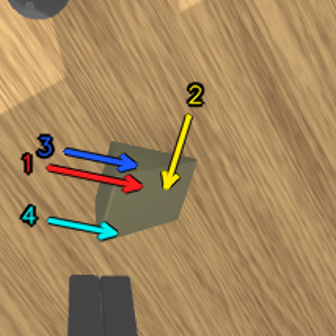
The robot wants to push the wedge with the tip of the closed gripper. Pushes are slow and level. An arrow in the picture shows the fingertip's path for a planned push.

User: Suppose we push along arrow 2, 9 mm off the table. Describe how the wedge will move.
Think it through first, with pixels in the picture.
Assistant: The push goes from (188, 116) to (166, 186).
In the picture, it goes mostly down.
The center of mass is at (134, 189). Projected to the push's height, it's at (133, 183).
The push's line passes right of the center of mass.
Pushing down, right of the center of mass, turns it clockwise.
Answer: It slides, and turns clockwise by about 40° (seen from above).
